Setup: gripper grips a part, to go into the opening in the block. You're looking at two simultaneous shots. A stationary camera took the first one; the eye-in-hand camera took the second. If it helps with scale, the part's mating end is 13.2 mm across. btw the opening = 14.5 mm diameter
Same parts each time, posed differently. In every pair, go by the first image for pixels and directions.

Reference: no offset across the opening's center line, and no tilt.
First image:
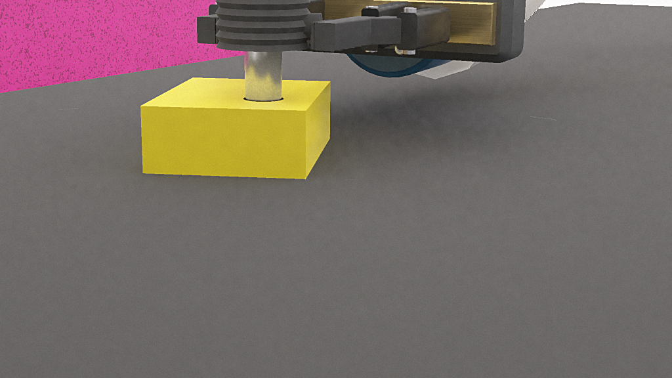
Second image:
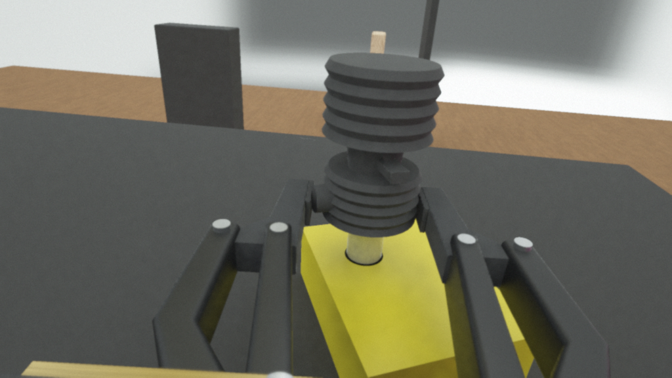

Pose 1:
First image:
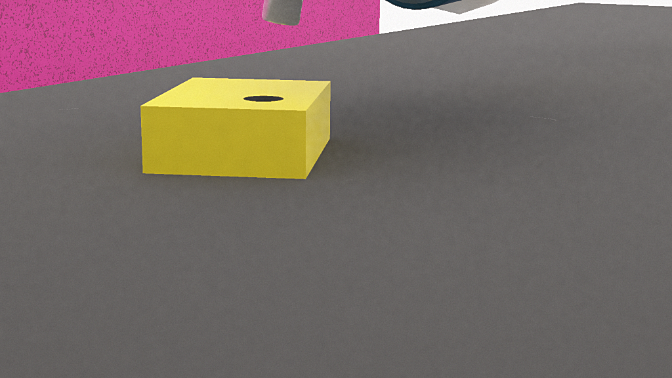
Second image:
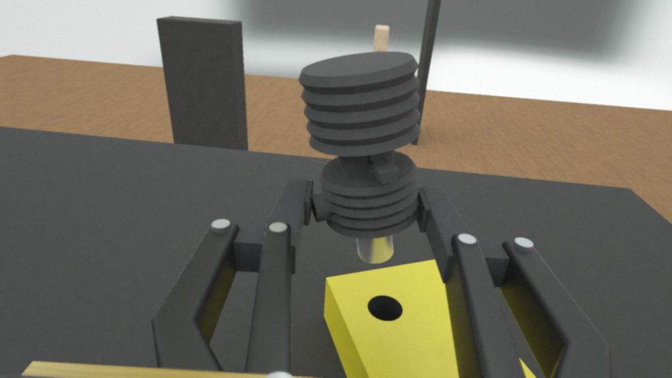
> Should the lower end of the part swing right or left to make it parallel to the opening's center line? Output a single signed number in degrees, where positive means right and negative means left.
9
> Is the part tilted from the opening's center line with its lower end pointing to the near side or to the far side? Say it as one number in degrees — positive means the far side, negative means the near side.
5
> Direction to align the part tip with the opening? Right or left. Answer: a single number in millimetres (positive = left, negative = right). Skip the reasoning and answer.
6
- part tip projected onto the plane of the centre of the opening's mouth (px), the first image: (280, 100)
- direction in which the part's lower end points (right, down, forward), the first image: [-0.18, 0.93, 0.31]
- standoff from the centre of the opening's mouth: 28 mm

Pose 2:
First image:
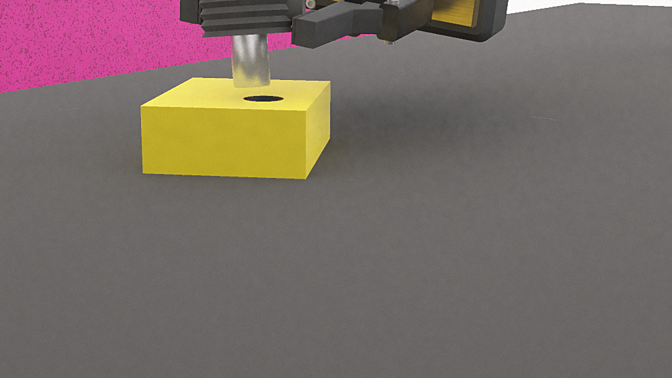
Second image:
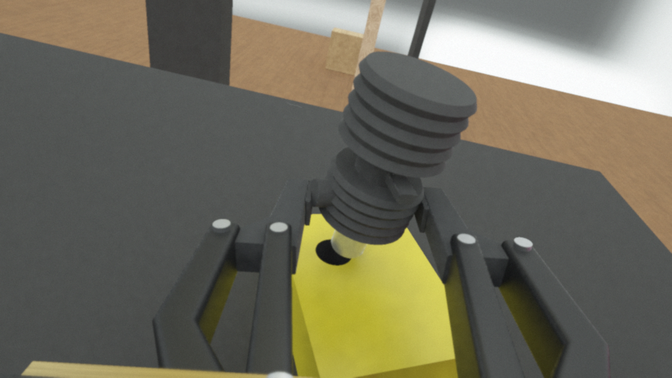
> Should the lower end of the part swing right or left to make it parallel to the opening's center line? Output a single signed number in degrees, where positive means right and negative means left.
-4
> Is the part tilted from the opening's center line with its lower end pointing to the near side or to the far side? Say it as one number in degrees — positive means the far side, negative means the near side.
-5
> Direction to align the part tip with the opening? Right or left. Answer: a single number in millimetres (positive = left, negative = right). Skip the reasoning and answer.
-4
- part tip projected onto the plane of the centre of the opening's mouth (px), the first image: (252, 97)
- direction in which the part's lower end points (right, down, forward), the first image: [0.06, 0.99, 0.15]
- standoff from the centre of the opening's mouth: 4 mm

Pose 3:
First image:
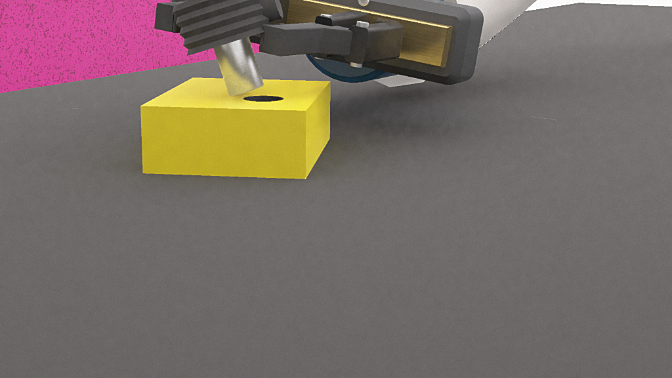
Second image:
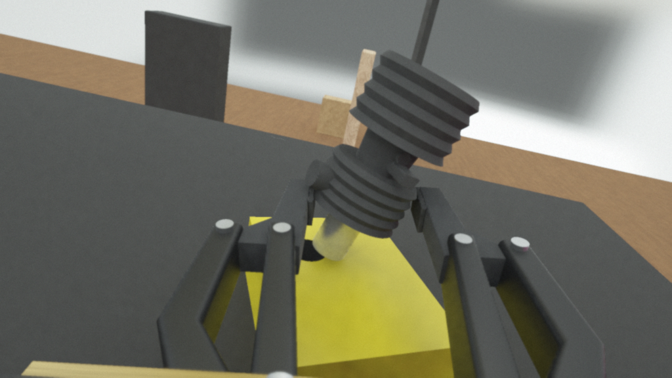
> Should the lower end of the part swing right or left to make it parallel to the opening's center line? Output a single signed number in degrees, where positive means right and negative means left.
-18
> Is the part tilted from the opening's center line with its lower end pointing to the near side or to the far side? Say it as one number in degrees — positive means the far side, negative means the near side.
-5
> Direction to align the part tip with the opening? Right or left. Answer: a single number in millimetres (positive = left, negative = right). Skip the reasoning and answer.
-6
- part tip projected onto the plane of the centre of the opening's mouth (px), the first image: (246, 96)
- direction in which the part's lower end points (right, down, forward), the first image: [0.30, 0.94, 0.17]
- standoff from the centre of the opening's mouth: 2 mm

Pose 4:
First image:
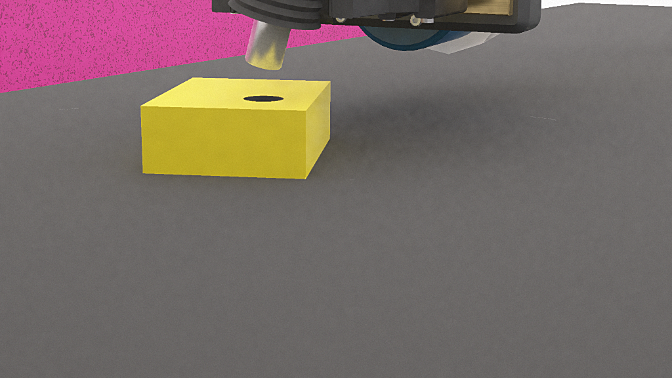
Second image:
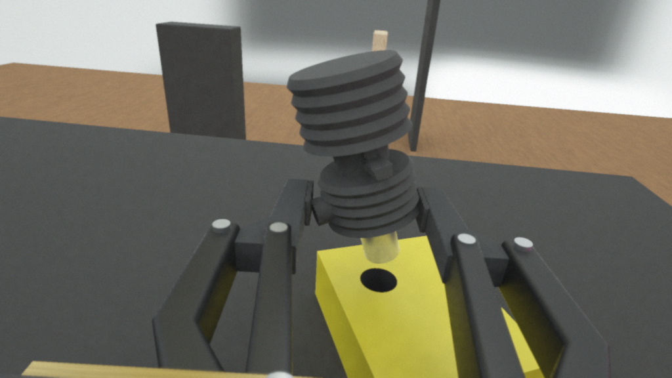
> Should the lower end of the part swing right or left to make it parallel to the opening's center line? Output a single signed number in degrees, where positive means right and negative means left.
14
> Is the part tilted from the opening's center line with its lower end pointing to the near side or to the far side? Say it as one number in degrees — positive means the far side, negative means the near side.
9
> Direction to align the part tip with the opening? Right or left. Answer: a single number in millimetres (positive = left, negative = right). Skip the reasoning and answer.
0
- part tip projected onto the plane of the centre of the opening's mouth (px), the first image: (263, 98)
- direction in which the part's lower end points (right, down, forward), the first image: [-0.26, 0.90, 0.36]
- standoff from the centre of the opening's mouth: 12 mm

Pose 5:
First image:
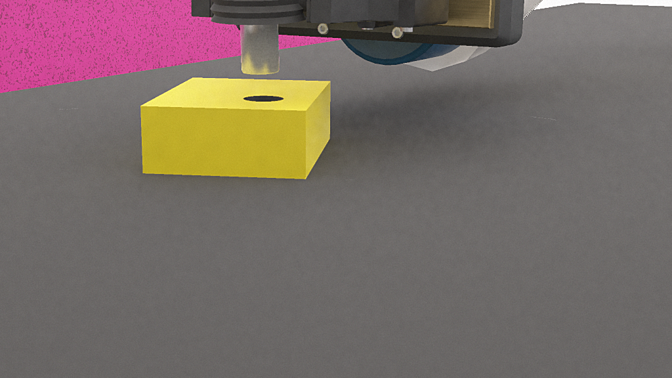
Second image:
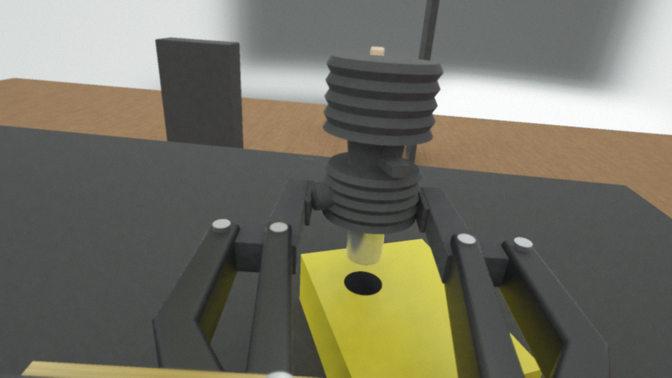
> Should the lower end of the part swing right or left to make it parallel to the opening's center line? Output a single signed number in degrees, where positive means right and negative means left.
-1
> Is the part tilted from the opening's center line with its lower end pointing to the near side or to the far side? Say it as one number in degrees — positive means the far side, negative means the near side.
2
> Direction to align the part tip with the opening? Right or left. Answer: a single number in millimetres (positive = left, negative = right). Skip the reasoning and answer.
-1
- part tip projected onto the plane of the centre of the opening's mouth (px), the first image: (260, 99)
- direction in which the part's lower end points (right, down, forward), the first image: [0.01, 0.96, 0.27]
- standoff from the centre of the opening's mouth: 10 mm
